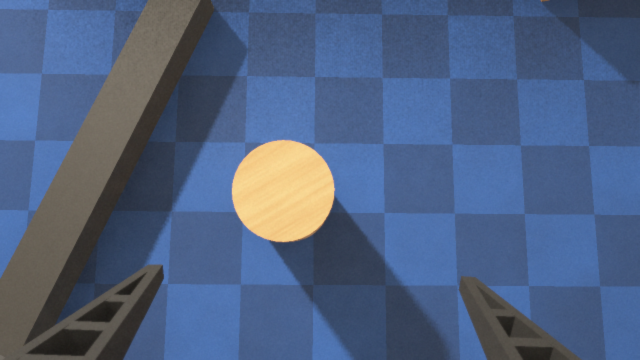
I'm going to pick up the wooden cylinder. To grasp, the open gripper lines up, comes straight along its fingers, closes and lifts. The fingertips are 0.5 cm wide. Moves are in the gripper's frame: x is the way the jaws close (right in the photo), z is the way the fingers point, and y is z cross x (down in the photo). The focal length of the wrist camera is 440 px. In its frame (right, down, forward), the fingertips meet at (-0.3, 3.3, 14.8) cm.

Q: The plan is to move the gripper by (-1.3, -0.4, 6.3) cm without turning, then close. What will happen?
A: It's held firmly, and lifts cleanly.

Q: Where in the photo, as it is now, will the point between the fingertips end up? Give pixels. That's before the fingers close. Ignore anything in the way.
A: (286, 190)

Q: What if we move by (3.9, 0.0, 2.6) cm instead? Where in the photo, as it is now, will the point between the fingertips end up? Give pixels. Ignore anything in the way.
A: (411, 242)

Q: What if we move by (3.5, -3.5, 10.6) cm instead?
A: (385, 107)

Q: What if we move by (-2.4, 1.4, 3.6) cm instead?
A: (256, 254)

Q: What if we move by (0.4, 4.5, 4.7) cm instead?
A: (319, 300)

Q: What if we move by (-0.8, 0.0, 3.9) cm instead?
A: (296, 222)

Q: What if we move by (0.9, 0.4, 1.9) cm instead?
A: (335, 258)
